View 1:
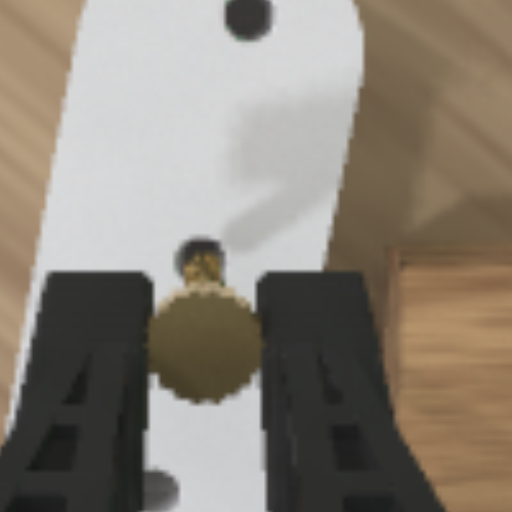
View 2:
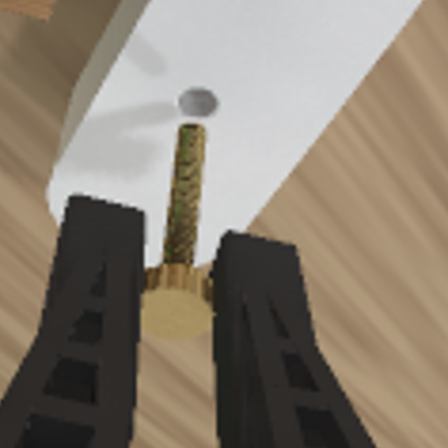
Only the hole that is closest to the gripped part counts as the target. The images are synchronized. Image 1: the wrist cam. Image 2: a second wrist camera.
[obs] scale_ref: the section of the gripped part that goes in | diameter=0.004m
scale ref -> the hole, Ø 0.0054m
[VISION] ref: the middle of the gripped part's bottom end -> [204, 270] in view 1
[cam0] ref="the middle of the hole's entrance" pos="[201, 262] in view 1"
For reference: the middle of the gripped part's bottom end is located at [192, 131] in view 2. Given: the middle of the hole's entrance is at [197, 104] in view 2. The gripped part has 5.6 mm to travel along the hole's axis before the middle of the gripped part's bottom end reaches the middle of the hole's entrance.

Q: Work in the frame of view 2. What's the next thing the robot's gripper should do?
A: It's lined up and straight, so slide it straight in.
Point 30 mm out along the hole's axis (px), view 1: [200, 327]
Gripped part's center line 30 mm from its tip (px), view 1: [204, 343]
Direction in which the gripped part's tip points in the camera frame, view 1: [0.00, -0.04, 1.00]
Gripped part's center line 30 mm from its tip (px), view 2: [173, 304]
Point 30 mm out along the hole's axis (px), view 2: [180, 267]
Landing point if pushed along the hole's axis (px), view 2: [195, 105]
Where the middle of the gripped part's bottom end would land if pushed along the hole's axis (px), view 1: [204, 260]

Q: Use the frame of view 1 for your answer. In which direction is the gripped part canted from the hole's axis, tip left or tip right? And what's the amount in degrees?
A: 0 deg
